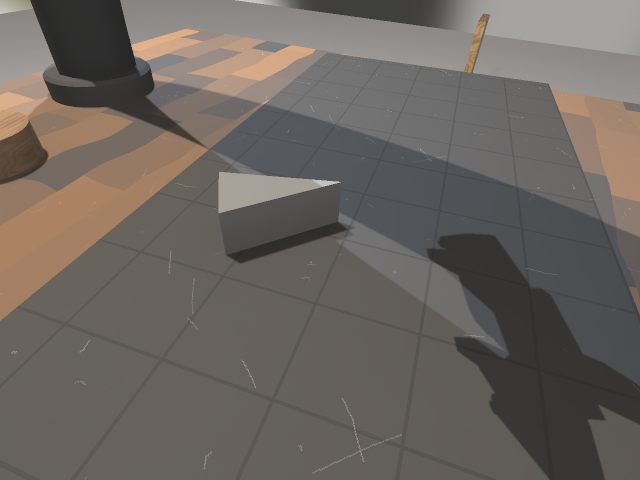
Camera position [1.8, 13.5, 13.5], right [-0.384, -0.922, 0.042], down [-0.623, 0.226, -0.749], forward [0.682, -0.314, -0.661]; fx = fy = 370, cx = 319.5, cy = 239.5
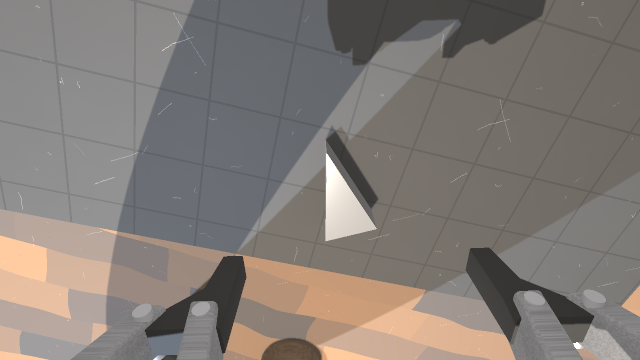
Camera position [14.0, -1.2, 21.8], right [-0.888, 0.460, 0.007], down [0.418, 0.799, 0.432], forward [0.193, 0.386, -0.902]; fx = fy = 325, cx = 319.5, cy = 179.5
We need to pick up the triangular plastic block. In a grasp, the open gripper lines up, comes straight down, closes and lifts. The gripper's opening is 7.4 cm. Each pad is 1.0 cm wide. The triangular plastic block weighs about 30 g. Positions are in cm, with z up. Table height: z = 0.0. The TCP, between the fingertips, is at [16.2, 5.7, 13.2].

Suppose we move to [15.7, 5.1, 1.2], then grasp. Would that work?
No

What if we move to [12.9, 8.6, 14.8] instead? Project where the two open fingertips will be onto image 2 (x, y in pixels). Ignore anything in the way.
[377, 328] and [622, 321]

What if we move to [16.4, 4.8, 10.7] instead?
[241, 209] and [428, 203]
